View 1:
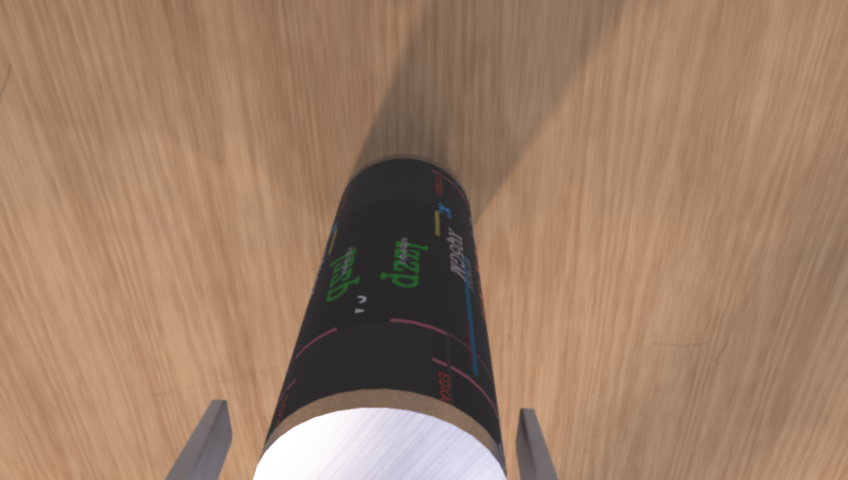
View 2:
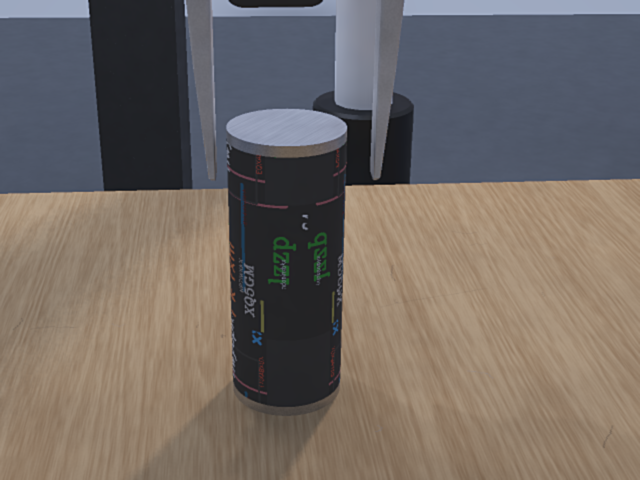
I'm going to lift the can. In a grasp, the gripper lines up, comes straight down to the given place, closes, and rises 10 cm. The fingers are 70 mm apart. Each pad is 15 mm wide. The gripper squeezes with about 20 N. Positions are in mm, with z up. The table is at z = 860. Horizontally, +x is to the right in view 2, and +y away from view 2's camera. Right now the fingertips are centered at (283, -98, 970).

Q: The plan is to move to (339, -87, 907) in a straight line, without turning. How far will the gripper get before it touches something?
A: About 9 mm
